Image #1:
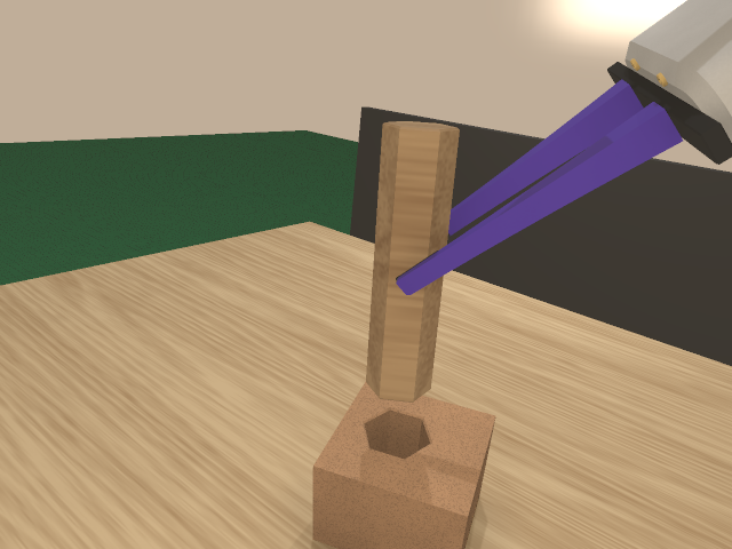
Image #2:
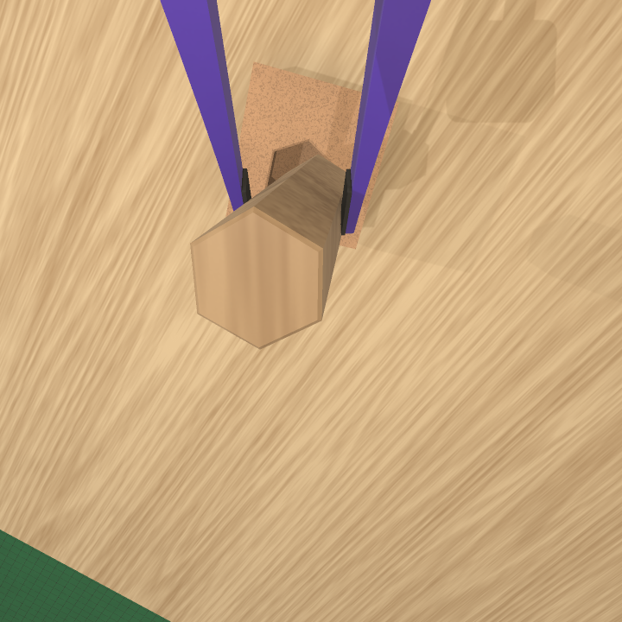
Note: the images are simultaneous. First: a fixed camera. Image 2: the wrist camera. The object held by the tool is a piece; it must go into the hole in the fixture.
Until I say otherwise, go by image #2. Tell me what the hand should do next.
Swing the piece's rear end 8.4° to the right, pivoting on its tip. Twist it 13.6° clockwise, as seen from its rear end. Shift the piece 7.6 mm to the left and 1.6 mm toward the top of the picture. Then push it straight in.
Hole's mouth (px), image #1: [396, 431]
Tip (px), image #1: [398, 386]
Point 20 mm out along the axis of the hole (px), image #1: [399, 402]
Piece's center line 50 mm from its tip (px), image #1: [406, 292]
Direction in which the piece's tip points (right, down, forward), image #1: [-0.06, 0.93, 0.36]
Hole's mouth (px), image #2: [300, 177]
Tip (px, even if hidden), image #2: [317, 190]
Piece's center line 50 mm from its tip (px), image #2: [303, 212]
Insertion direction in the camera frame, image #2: [-0.03, -0.39, 0.92]
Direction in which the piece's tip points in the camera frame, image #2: [0.12, -0.40, 0.91]
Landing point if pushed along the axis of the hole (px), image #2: [314, 180]
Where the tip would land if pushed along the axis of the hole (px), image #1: [392, 441]
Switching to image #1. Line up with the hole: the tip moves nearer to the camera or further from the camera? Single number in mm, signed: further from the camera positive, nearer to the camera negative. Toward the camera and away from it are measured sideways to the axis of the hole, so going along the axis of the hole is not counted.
7.6
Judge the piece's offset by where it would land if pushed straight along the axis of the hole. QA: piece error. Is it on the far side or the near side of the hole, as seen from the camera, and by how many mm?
Near side, 7.6 mm
